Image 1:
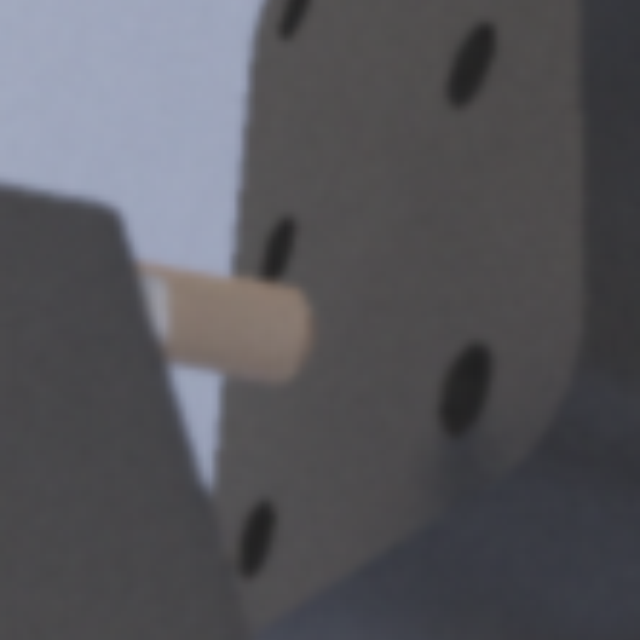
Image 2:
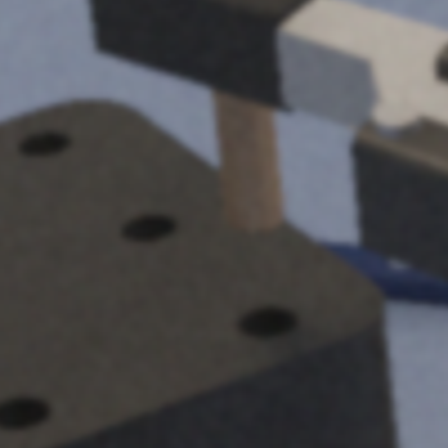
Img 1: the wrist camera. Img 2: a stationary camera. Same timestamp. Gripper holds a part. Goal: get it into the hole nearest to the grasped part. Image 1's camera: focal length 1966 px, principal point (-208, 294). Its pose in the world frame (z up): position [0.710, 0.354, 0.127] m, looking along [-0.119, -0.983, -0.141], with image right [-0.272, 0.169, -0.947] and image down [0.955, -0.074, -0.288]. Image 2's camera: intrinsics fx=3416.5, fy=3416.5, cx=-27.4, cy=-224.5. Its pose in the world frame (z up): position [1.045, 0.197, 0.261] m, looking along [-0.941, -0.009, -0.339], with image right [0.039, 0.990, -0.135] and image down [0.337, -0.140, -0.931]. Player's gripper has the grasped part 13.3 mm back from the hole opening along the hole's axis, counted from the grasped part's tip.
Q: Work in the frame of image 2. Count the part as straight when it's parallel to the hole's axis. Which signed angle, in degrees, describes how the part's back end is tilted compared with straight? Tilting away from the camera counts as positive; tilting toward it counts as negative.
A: -6.7°
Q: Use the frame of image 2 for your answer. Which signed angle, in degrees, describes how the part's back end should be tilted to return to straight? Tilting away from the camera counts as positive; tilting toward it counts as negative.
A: +6.7°
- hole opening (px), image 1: (462, 389)
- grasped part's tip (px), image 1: (299, 339)
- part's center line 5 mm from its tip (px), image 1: (235, 327)
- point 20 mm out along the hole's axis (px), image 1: (215, 312)
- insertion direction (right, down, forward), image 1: [0.95, 0.29, 0.14]
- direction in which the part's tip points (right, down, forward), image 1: [0.97, 0.17, 0.15]
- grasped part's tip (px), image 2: (256, 222)
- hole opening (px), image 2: (268, 321)
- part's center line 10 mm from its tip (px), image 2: (248, 151)
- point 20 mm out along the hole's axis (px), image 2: (249, 171)
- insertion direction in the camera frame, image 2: [0.13, 0.93, 0.34]
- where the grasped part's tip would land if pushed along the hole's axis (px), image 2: (268, 321)
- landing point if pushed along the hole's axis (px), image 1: (462, 390)
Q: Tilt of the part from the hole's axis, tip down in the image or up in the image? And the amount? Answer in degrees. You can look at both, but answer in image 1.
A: up, 6.6°
